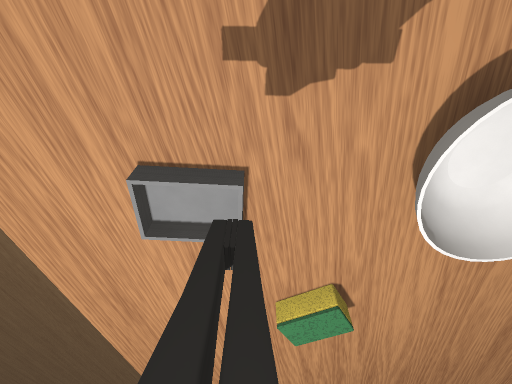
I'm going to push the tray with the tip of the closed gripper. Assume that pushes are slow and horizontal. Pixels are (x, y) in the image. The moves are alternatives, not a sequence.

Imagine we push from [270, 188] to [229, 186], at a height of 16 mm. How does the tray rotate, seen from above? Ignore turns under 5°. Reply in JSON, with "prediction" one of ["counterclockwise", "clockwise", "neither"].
{"prediction": "counterclockwise"}

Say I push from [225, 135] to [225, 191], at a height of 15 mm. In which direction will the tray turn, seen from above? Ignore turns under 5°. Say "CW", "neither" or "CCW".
CW

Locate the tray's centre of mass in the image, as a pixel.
[192, 203]

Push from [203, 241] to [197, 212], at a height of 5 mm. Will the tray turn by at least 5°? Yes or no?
No

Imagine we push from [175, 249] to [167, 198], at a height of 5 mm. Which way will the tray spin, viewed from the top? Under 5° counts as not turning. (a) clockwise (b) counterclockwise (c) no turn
a

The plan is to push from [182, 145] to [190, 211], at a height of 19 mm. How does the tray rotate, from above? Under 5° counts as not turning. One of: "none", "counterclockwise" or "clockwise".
none
